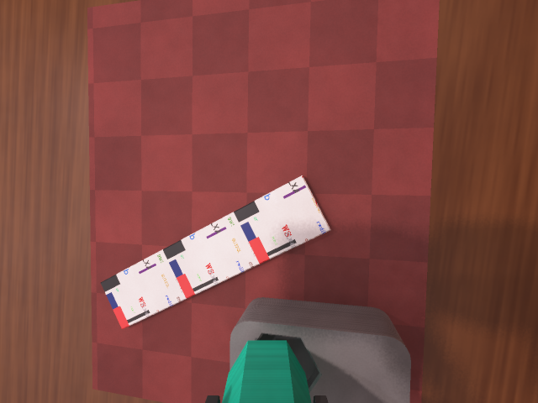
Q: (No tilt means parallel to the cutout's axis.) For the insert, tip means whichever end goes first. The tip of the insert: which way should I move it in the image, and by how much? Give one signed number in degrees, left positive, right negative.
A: -11°
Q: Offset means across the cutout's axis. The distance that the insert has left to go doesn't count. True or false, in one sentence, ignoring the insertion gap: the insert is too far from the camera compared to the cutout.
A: True, it is too far from the camera.
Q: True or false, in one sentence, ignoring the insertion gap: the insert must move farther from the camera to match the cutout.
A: False, it must not move farther from the camera.
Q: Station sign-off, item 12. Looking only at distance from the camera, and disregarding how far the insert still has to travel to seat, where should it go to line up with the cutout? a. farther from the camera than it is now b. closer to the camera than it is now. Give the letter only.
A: b
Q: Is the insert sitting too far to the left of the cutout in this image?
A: Yes
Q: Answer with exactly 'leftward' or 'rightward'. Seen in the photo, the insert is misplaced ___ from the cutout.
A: leftward
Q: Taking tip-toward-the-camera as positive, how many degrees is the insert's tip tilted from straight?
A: -3 degrees
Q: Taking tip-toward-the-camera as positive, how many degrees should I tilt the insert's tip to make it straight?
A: 3 degrees
